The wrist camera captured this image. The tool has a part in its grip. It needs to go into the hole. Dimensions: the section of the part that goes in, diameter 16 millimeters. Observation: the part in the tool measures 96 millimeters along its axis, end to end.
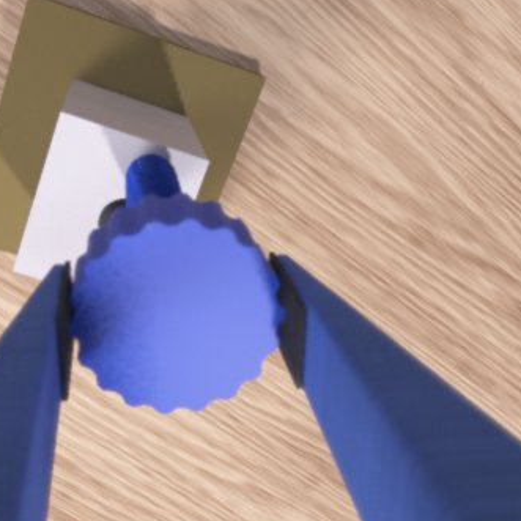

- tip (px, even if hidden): (150, 178)
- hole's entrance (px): (124, 224)
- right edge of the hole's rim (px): (151, 221)
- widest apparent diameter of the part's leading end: 48 px
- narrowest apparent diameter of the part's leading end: 46 px
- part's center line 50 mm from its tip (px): (161, 234)
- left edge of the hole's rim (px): (97, 226)
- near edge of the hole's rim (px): (121, 198)
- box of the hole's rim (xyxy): [97, 198, 151, 249]
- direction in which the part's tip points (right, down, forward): [-0.05, -0.36, 0.93]
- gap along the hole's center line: 5 mm
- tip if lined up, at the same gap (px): (124, 229)
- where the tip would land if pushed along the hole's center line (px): (149, 173)
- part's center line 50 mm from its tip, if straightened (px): (161, 234)
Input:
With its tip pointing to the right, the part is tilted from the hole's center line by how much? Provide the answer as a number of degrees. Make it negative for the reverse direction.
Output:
0
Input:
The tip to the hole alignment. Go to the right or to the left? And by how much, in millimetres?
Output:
left, 9 mm
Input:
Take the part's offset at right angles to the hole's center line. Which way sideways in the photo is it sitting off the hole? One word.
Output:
right
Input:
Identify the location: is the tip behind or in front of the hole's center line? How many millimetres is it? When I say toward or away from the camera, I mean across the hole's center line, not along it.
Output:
in front, 15 mm
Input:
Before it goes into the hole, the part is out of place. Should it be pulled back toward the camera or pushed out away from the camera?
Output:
Pushed out
